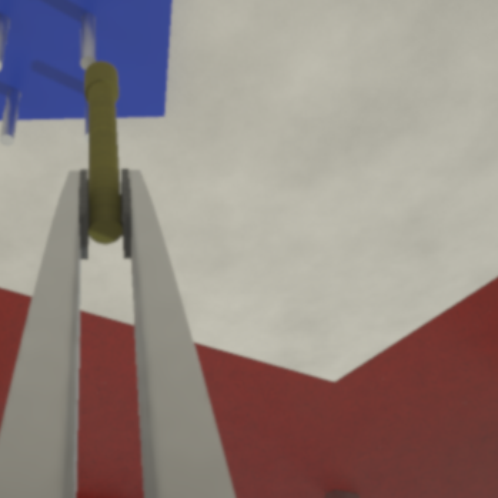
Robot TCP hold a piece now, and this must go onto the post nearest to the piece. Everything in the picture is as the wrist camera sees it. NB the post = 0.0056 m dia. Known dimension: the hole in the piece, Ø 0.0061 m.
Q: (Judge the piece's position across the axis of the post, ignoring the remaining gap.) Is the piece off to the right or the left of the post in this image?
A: The right
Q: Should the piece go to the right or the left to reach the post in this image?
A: The left
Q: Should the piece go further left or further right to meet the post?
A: left
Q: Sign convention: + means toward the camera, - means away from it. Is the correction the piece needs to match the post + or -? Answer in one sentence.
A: The correction is +.
